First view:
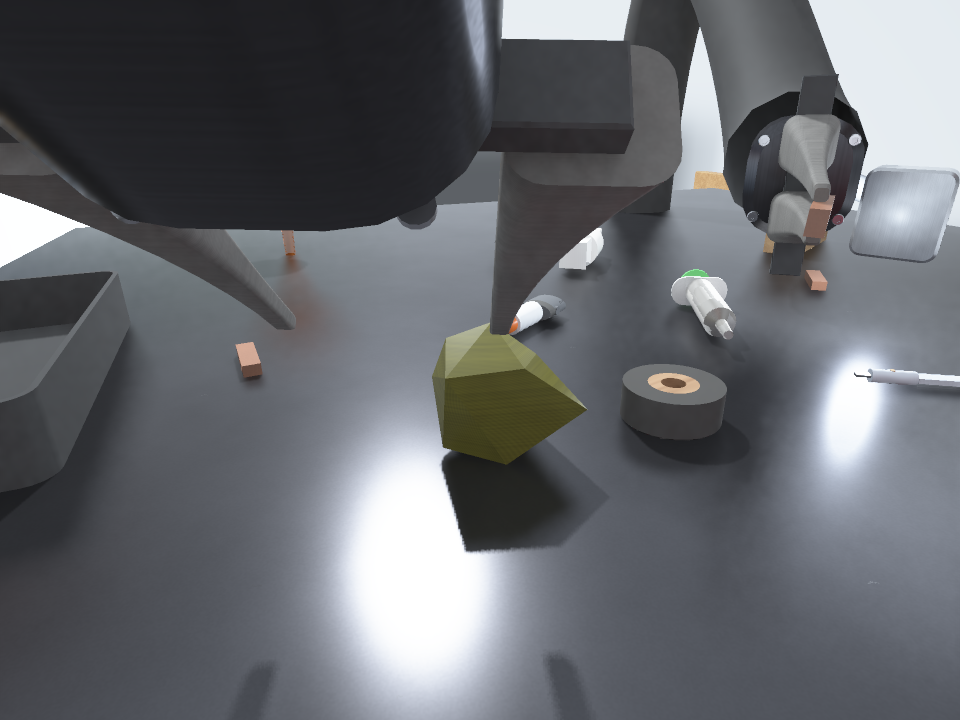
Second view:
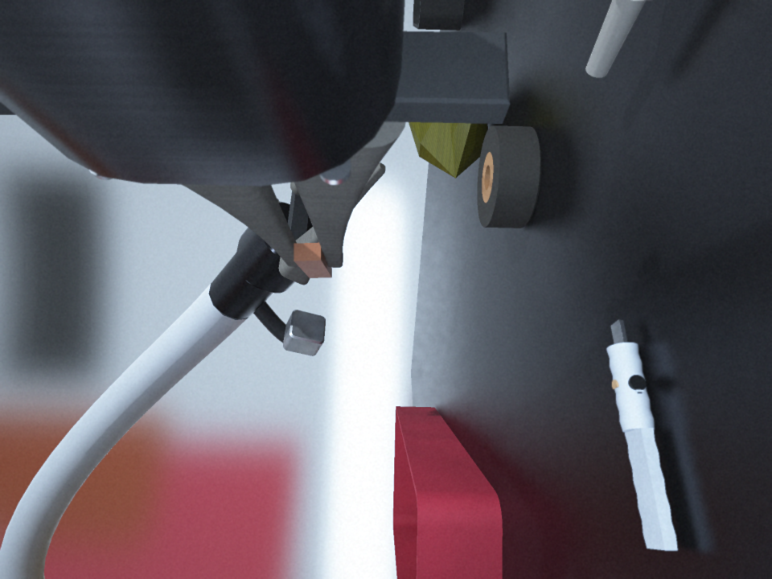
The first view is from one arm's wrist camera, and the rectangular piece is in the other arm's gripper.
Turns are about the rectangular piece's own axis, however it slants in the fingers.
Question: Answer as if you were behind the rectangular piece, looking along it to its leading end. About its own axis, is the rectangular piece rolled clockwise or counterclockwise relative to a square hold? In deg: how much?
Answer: 3 degrees counterclockwise
